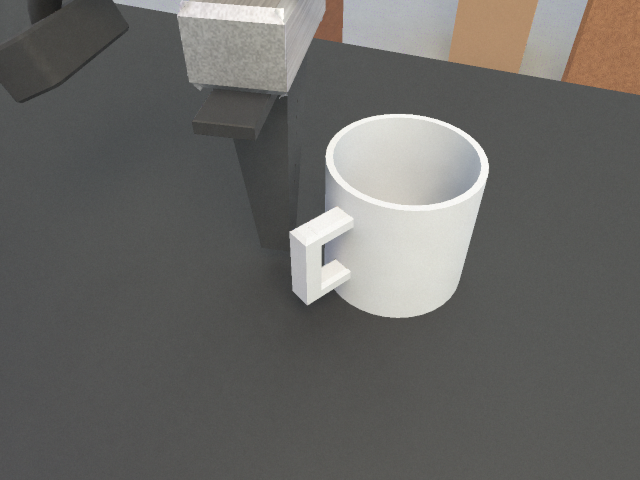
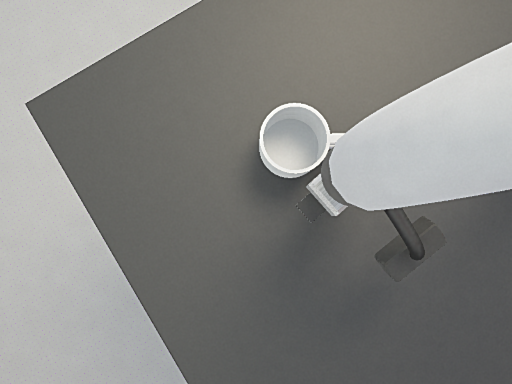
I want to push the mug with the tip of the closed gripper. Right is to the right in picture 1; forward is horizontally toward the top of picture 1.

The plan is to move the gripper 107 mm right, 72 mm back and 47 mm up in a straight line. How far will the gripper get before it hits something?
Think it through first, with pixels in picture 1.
Path of the gripper's tip: [278, 242] to [519, 283]
Height above the table: 10 mm to 57 mm
After 18 mm, a finger hits the mug at [329, 145].
Answer: About 18 mm
